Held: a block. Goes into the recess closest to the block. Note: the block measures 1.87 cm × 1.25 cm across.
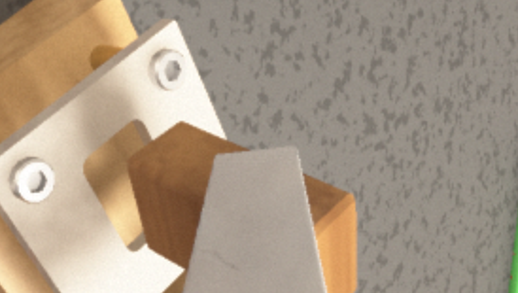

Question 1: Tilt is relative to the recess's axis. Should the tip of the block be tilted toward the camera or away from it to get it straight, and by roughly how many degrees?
Away from the camera, 11°
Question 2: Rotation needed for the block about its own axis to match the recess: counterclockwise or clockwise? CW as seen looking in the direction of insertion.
Counterclockwise
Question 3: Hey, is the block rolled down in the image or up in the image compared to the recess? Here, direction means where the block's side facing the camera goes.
Up
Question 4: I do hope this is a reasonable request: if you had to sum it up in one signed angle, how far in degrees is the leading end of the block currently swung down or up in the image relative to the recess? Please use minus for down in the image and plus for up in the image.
+7°
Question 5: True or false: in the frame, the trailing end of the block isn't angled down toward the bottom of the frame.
False
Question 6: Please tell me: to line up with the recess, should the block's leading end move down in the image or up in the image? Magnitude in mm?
1.6 mm down
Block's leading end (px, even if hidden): (163, 185)
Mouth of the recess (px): (135, 187)
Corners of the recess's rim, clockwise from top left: (78, 164), (139, 113), (185, 206), (131, 257)
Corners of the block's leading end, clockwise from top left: (126, 160), (178, 122), (194, 207), (148, 245)
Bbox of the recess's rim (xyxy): [78, 113, 185, 257]
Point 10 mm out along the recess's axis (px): (175, 200)
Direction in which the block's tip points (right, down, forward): [-0.75, -0.39, 0.54]
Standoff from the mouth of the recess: 6.9 mm
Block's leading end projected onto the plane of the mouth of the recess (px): (135, 176)
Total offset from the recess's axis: 1.8 mm
